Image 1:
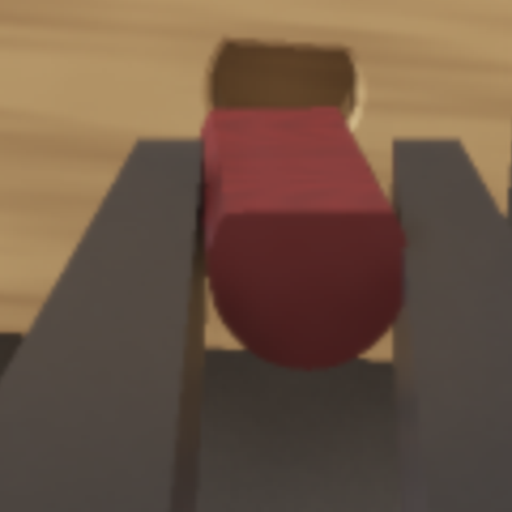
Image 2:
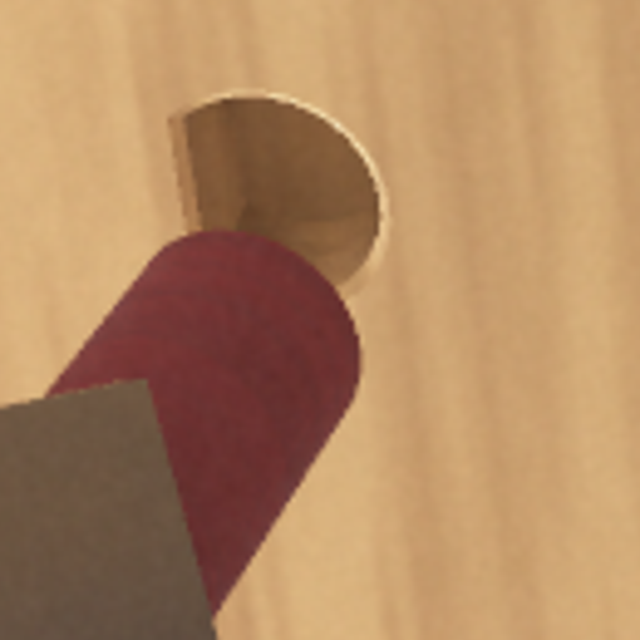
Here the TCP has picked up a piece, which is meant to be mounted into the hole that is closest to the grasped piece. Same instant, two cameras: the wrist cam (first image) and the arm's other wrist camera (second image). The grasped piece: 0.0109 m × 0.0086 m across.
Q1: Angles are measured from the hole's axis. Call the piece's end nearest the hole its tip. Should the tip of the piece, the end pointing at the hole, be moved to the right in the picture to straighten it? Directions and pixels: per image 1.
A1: Yes

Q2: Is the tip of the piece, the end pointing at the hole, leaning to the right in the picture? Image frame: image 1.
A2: No

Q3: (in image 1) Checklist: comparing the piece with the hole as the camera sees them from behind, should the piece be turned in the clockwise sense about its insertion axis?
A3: Yes

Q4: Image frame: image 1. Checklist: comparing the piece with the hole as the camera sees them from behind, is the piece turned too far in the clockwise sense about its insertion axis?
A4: No

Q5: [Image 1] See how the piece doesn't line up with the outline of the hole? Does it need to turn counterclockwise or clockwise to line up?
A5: clockwise

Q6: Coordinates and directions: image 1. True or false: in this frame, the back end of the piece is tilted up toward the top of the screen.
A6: True

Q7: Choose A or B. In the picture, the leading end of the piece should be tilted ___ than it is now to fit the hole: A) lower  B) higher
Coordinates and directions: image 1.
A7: B

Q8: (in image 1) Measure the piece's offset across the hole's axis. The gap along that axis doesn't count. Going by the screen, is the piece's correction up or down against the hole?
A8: The correction is up on the screen.

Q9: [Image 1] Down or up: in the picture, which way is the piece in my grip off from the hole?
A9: down
